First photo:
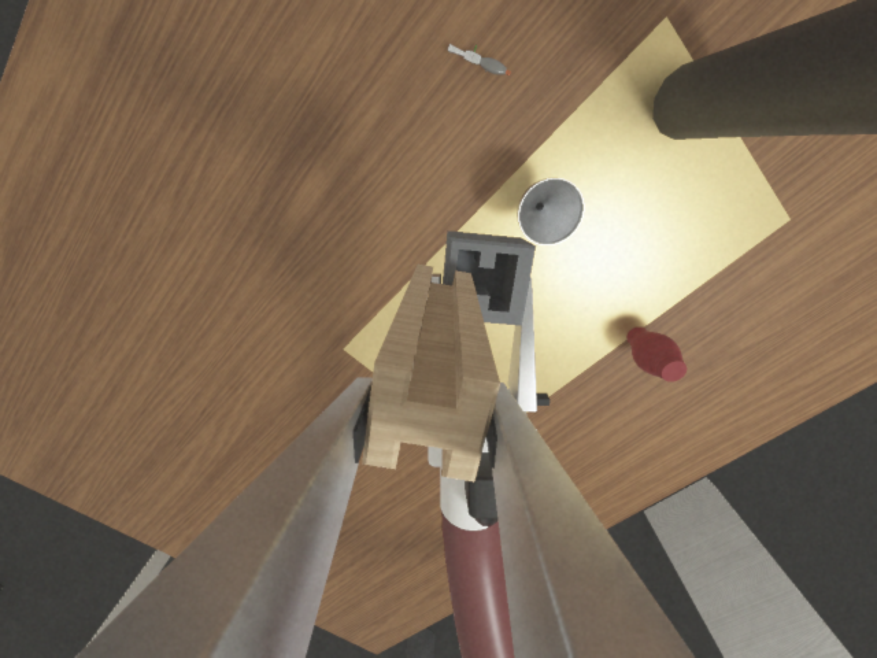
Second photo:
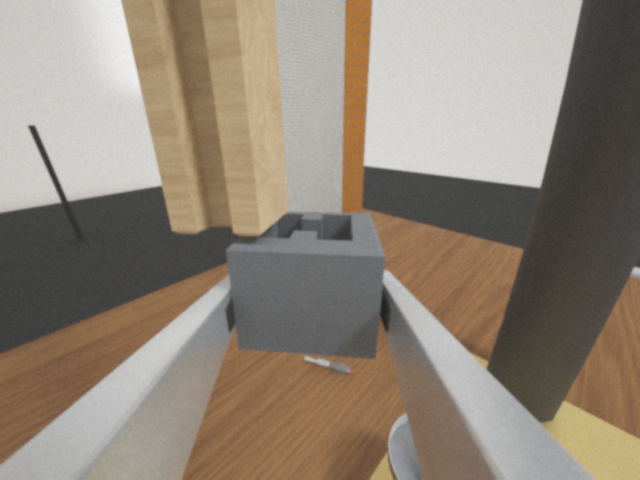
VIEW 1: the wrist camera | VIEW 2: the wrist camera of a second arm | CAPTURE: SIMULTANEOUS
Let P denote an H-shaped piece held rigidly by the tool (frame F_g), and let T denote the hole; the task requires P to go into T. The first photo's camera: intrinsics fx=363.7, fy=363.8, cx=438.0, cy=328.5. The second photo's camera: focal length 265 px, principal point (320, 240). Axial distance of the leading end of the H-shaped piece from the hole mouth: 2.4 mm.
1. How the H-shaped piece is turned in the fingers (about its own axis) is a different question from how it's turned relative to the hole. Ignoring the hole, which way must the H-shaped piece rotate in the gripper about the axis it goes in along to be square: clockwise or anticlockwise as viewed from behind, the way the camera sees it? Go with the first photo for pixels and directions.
anticlockwise
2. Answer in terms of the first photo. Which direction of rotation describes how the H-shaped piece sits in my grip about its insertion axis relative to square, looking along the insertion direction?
Clockwise
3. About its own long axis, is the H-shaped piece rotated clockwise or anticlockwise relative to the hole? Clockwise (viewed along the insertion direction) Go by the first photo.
Clockwise
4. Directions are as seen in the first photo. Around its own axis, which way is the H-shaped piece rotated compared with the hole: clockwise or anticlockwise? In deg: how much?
Clockwise, 4.6°
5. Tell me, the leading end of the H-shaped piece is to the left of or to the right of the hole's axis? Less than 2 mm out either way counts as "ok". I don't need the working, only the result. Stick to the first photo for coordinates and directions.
Left
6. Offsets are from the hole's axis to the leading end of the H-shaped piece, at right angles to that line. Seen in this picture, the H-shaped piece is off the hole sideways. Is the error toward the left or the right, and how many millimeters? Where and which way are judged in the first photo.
Toward the left, 25 mm
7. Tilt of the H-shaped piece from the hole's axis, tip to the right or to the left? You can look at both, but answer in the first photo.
Right
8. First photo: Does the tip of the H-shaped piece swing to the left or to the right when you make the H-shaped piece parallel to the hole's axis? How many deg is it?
Left, 1.8°
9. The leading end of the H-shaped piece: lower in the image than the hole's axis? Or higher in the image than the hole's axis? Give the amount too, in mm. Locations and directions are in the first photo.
Lower, 6 mm
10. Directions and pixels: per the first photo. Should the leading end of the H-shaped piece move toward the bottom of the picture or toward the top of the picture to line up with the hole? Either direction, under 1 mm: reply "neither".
Up
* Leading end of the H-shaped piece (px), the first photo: (439, 293)
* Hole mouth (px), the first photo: (484, 281)
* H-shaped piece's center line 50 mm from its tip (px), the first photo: (437, 324)
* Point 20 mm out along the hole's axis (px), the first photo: (489, 290)
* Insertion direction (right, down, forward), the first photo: [0.00, -0.35, 0.94]
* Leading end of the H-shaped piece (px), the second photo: (237, 222)
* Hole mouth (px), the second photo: (308, 224)
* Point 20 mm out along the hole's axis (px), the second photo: (308, 171)
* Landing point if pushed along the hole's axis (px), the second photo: (238, 229)
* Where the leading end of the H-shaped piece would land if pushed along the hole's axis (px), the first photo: (439, 292)
